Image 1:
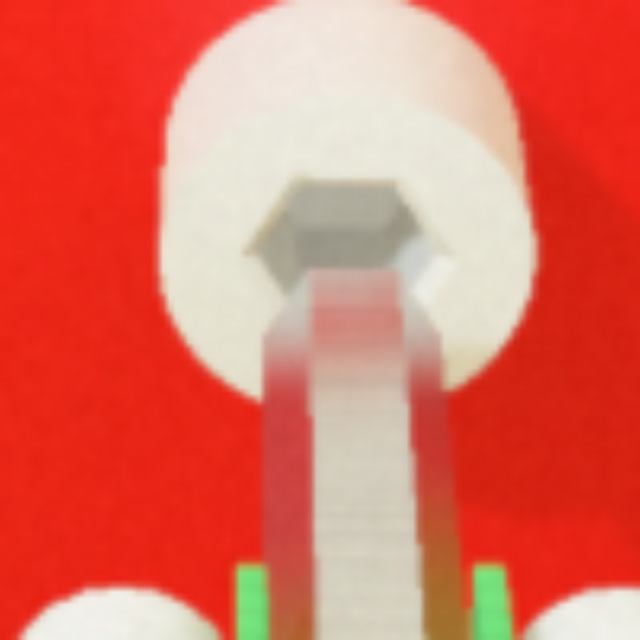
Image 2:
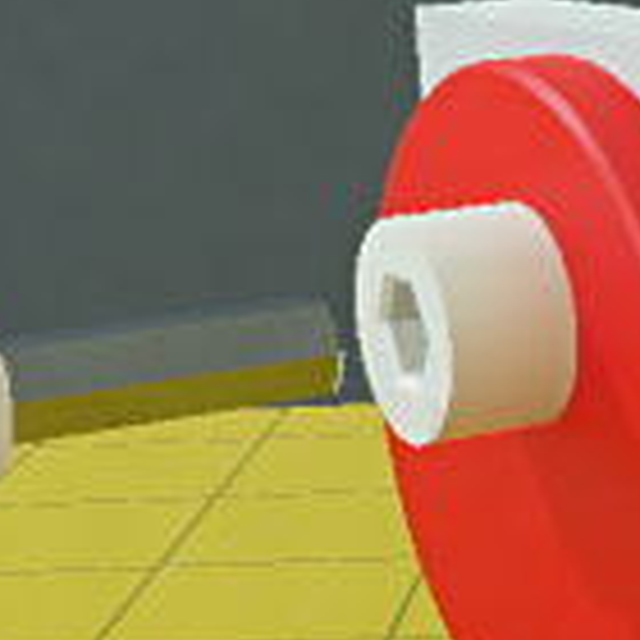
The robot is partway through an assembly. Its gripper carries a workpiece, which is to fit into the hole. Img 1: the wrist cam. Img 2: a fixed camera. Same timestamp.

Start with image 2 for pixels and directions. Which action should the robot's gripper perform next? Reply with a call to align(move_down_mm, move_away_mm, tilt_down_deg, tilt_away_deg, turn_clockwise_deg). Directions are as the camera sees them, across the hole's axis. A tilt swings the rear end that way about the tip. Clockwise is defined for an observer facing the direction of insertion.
align(0.0, 0.1, 0, 0, 0)
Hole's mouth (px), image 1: [346, 261]
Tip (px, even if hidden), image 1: [352, 330]
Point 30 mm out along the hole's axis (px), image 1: [361, 616]
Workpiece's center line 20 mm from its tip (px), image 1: [362, 569]
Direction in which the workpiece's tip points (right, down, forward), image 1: [0.01, -0.50, 0.87]
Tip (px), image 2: [326, 344]
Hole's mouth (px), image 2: [402, 332]
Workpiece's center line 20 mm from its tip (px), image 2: [86, 380]
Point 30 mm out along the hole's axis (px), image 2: [44, 387]
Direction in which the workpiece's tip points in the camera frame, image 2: [0.85, -0.17, 0.50]
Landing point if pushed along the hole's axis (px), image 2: [402, 332]
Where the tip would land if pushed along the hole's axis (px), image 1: [349, 260]
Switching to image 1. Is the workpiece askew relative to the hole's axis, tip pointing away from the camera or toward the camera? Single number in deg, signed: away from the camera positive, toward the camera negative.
0
